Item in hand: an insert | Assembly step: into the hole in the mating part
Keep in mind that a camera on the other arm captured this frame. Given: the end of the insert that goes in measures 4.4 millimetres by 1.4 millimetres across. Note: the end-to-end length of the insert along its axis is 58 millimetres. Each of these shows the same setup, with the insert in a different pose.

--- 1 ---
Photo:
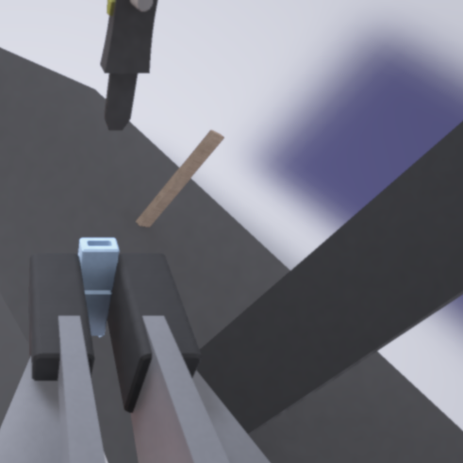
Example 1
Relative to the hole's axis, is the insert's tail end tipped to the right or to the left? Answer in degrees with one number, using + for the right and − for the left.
0
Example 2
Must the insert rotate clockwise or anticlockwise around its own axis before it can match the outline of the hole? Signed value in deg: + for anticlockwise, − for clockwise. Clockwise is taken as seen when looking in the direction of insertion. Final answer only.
0
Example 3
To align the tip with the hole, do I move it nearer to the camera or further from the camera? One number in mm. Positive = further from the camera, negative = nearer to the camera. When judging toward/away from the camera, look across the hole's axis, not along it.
0.0
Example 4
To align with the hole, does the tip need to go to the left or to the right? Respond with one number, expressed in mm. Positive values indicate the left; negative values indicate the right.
0.0
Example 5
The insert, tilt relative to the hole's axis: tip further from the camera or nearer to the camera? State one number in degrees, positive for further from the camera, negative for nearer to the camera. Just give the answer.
0
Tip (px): (115, 129)

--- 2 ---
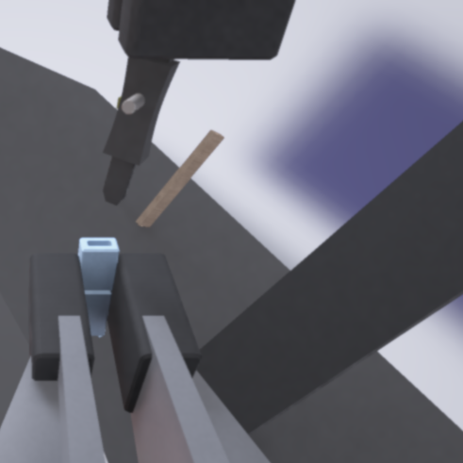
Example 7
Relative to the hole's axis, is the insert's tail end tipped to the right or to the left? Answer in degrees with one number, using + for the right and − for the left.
+7
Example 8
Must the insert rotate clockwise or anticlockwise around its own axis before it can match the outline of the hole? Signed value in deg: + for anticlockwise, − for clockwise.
+32
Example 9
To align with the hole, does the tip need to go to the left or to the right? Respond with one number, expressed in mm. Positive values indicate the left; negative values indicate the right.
+1.2
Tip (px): (111, 202)

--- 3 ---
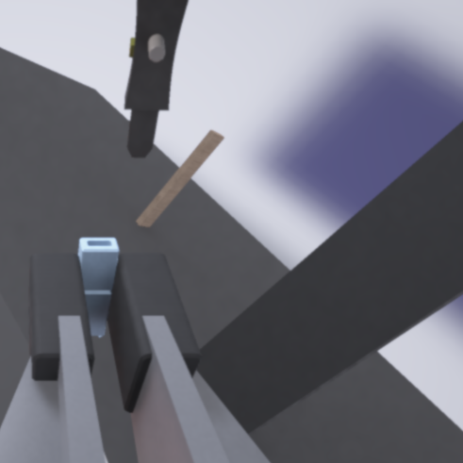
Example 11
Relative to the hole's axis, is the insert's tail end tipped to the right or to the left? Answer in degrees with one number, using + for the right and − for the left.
-2
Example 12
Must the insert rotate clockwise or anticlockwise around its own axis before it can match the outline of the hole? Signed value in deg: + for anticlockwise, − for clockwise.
+11
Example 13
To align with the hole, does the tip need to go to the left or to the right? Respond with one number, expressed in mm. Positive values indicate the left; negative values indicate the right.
+4.6
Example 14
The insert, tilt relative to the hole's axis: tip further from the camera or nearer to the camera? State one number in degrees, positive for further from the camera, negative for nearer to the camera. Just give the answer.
+7
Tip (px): (138, 156)

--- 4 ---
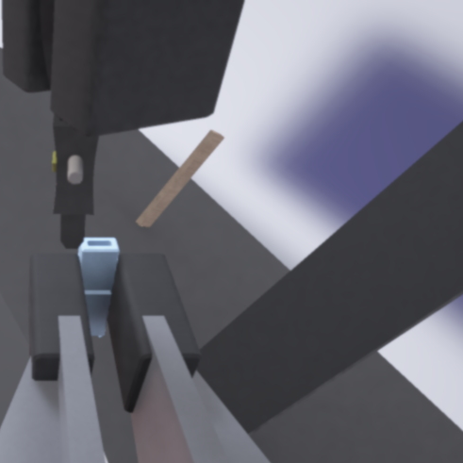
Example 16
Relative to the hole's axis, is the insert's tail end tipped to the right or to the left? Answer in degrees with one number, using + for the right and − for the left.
-2
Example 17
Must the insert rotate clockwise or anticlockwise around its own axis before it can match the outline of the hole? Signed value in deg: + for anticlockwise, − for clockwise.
+6
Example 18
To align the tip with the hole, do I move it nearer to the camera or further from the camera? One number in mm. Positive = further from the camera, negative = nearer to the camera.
+7.3
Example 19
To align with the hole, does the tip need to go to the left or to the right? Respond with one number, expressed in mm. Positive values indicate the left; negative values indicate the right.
-5.2
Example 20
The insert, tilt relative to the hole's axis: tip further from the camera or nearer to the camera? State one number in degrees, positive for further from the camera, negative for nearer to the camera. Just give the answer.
+6
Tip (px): (71, 247)
